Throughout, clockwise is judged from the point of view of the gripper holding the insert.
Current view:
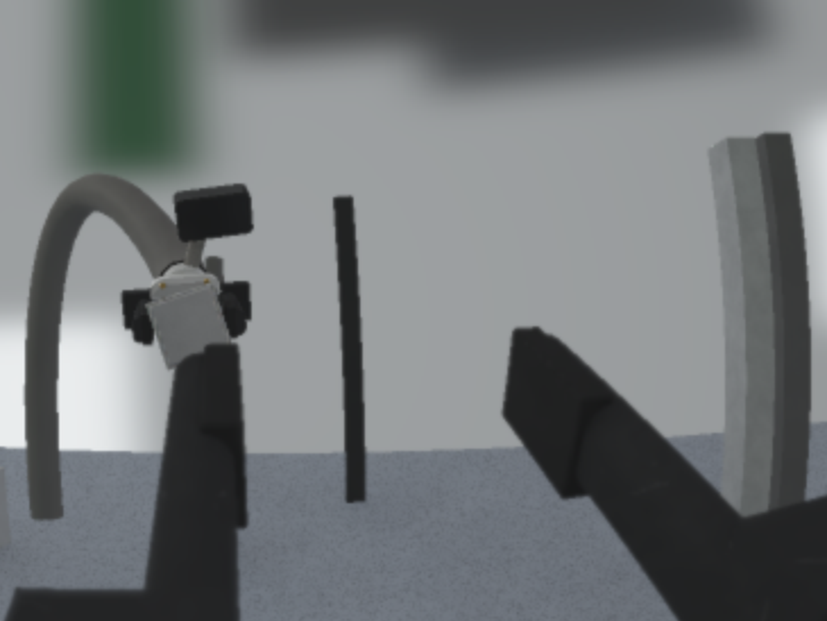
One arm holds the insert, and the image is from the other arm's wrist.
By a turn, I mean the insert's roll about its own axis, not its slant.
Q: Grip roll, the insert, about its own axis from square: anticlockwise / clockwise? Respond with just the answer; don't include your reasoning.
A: clockwise
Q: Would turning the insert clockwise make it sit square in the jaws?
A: no
